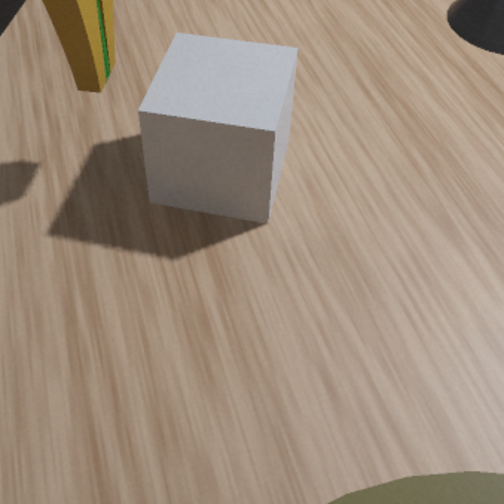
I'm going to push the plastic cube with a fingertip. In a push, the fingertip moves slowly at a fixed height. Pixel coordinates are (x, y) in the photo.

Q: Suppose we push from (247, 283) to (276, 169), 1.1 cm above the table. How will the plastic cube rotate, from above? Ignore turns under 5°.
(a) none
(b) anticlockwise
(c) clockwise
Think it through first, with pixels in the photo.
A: In the photo, it goes mostly up.
The center of mass is at (221, 127). Projected to the push's height, it's at (222, 146).
The push's line passes right of the center of mass.
Pushing up, right of the center of mass, turns it counterclockwise.
Answer: b
